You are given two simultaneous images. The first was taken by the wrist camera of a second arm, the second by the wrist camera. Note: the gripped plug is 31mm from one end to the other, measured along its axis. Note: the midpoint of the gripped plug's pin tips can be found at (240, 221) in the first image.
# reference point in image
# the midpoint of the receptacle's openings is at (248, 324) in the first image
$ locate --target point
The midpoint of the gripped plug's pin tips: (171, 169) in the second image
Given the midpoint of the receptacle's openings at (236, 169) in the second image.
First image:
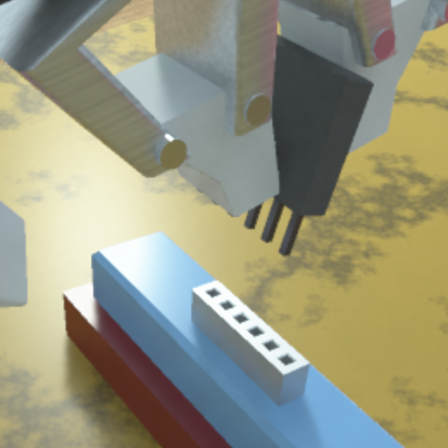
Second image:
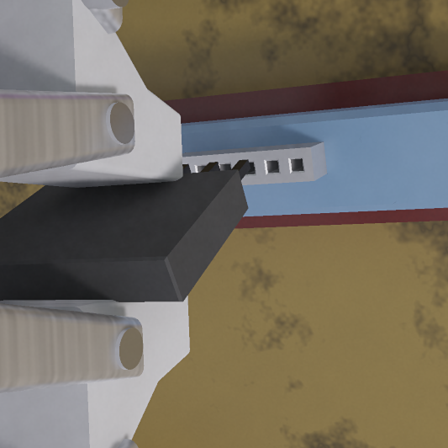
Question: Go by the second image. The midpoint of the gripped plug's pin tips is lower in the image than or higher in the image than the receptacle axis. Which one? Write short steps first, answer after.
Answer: Leading end at (171, 169), receptacle at (236, 169)
Gap along the axis ≈ 25.3 mm
Pushed straight in, it lands at (237, 149)
Its miss has a component of 18.8 px up in the image
Scale that way ≈ 5.11 px/mm
Offset = 18.8 / 5.11 = 3.7 mm
Final answer: higher
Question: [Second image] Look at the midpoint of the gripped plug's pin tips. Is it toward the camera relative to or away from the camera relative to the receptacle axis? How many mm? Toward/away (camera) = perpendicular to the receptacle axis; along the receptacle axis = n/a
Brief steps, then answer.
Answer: The second image: leading end at (171, 169), receptacle at (236, 169)
The first image: leading end at (240, 221), receptacle at (248, 324)
Let g be the gap along the axis, d the offset away from the second image's camera, and s the offset downward in the second image
s ≈ -3.7 mm
In the second image it looks 9.6 mm out along the axis: 0.44 g + 0.9 d + 0.03 s = 9.6
In the first image it looks 18.6 mm out along the axis: 0.78 g - 0.36 d + 0.5 s = 18.6
Solving: g = 25.5 mm, d = -1.7 mm
Final answer: toward, 1.7 mm
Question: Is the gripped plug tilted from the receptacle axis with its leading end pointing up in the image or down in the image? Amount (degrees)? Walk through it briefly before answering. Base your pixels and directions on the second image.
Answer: Leading end at (171, 169)
30 mm back along its center line: (60, 277)
If it were straight, that would be at (36, 211)
The difference has a component of 70.6 px down in the image
At about 8.69 px/mm, that's 70.6 / 8.69 = 8.1 mm
Its tail end leans asin(8.1 / 30) = 16° that way, so its leading end points up in the image
Final answer: up, 16°
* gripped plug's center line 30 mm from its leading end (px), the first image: (293, 54)
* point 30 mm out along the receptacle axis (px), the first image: (262, 195)
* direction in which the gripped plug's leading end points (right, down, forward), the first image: [-0.28, 0.82, 0.51]
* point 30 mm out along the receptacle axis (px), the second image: (155, 200)
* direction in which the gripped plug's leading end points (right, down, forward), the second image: [0.22, -0.50, 0.84]
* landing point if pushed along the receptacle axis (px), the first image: (230, 328)
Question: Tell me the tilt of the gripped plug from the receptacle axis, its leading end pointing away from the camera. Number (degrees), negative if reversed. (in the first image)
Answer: -11
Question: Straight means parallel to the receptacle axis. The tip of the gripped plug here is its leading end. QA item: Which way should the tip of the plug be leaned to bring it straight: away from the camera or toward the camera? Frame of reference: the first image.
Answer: The tip should be leaned 11° away from the camera.
